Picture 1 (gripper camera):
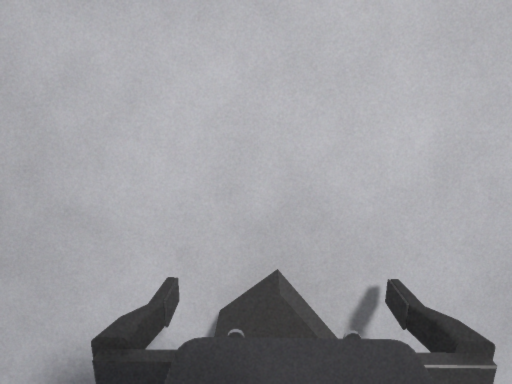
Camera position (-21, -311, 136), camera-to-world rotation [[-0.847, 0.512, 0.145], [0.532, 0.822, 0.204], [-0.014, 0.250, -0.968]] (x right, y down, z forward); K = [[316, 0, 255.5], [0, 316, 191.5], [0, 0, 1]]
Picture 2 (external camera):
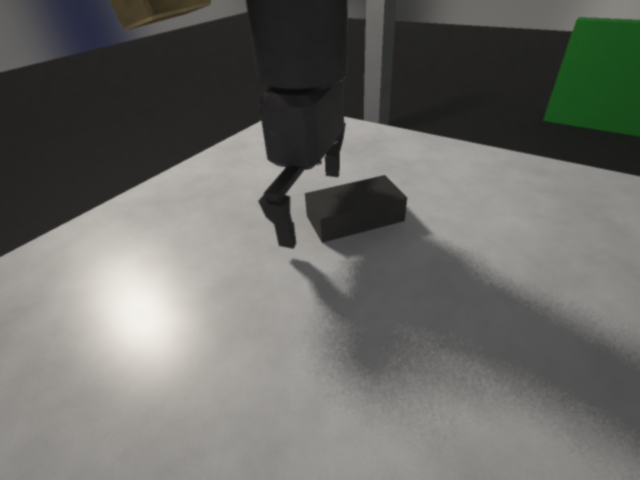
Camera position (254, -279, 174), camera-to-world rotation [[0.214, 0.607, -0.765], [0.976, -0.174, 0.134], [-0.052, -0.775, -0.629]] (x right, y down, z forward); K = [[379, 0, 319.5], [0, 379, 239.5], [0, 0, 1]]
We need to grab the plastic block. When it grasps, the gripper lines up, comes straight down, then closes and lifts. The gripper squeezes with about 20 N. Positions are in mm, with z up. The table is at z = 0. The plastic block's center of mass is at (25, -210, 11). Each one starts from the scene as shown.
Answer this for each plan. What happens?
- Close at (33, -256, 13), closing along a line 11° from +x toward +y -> The fingers miss it, and close on air.
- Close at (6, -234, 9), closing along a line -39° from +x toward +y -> It slips out as the fingers close.
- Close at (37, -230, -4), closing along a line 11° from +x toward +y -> A finger hits the table on the way in.
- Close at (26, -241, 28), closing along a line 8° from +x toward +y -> The fingers miss it, and close on air.
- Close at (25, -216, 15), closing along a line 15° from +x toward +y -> It's held firmly, and lifts cleanly.
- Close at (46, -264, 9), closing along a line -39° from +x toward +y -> A finger hits the plastic block on the way in.
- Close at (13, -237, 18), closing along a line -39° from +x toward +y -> It slips out as the fingers close.
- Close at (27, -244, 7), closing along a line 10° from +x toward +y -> It's held firmly, and lifts cleanly.
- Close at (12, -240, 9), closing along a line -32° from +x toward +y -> It slips out as the fingers close.
